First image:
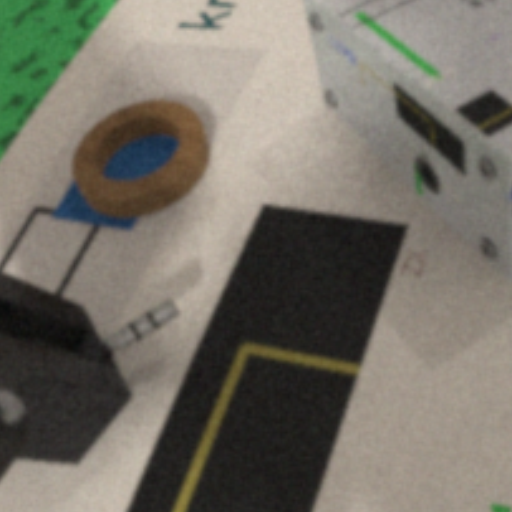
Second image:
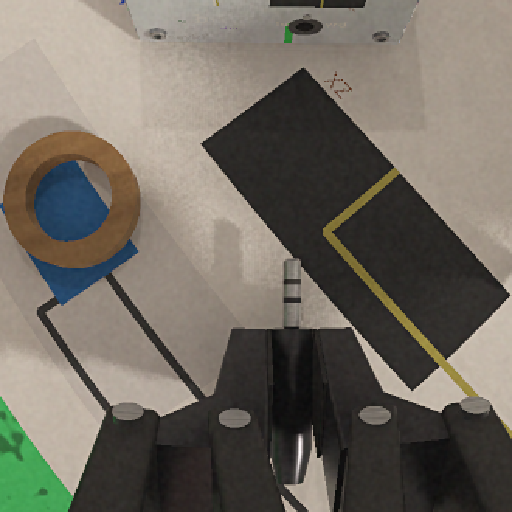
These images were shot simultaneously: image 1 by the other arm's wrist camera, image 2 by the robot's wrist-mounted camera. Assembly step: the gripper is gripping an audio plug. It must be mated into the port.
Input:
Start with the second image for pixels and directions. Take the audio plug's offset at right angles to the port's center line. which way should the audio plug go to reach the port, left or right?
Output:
right
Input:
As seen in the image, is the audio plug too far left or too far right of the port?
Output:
Too far left
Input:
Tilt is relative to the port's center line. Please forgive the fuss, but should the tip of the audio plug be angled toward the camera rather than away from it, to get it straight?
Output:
No
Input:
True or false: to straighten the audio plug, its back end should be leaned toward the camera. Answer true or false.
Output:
true
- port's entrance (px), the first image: (427, 174)
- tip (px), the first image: (175, 306)
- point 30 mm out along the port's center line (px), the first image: (289, 256)
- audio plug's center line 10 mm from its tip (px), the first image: (126, 337)
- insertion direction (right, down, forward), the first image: [0.81, -0.51, 0.30]
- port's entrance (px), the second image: (305, 26)
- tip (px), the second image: (292, 258)
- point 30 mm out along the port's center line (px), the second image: (308, 155)
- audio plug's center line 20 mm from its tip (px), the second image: (291, 358)
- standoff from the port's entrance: 51.4 mm
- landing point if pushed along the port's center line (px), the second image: (290, 25)
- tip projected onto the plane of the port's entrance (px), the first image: (416, 163)
